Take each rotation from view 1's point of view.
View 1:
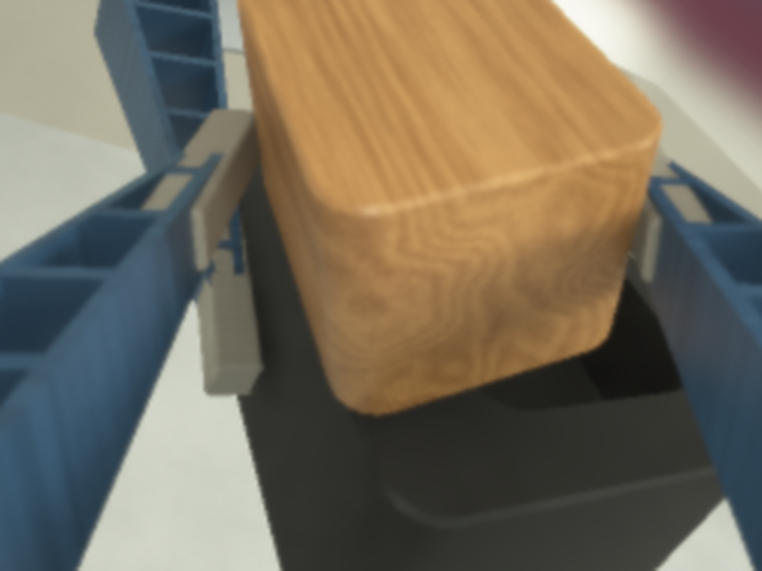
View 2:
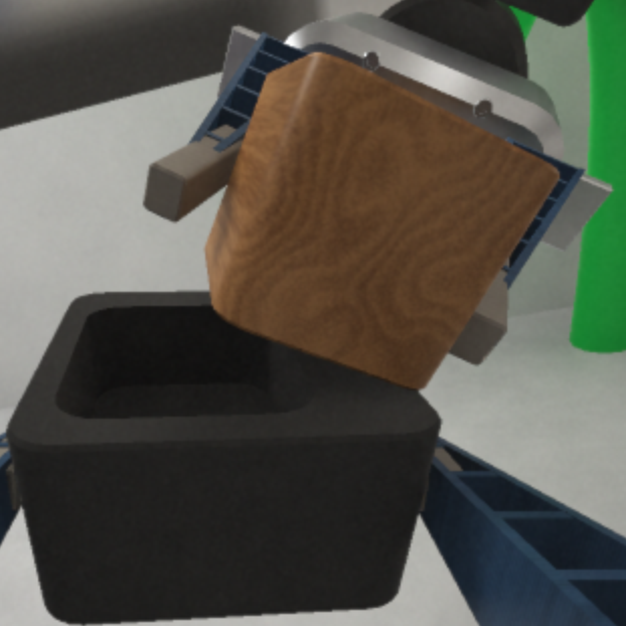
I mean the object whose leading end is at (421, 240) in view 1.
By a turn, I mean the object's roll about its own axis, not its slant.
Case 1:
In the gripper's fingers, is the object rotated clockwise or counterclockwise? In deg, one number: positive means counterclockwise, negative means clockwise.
21
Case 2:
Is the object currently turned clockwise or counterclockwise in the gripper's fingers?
Counterclockwise
